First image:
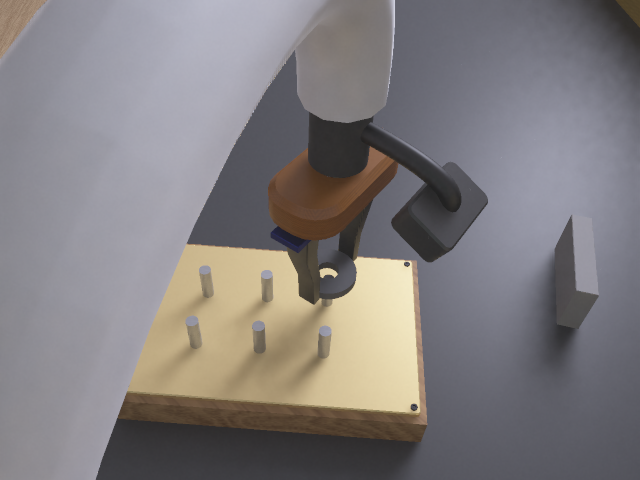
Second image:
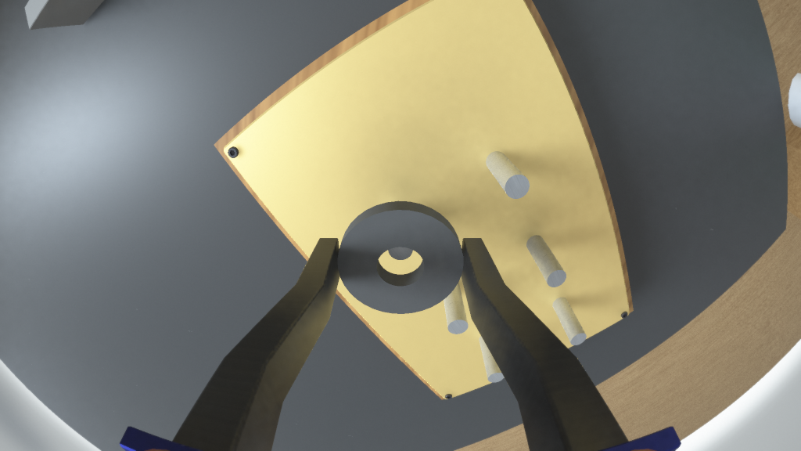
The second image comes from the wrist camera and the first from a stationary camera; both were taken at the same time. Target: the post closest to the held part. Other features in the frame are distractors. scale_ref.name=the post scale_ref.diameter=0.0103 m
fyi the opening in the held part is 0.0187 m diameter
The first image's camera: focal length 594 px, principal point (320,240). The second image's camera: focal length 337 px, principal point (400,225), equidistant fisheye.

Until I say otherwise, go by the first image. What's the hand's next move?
It's lined up and straight, so slide it straight on.
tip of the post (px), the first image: (328,279)
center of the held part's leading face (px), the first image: (327,276)
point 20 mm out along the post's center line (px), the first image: (330,263)
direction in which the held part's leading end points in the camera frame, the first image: [-0.04, 0.68, 0.73]
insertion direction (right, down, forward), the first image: [-0.04, 0.68, 0.73]
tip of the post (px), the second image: (400,249)
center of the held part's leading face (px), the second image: (400,256)
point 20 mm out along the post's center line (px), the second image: (400,279)
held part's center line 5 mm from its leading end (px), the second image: (400,263)
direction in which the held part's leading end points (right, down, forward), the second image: [0.00, -0.47, 0.88]
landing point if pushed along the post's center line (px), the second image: (400,253)
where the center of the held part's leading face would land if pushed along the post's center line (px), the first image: (327,278)
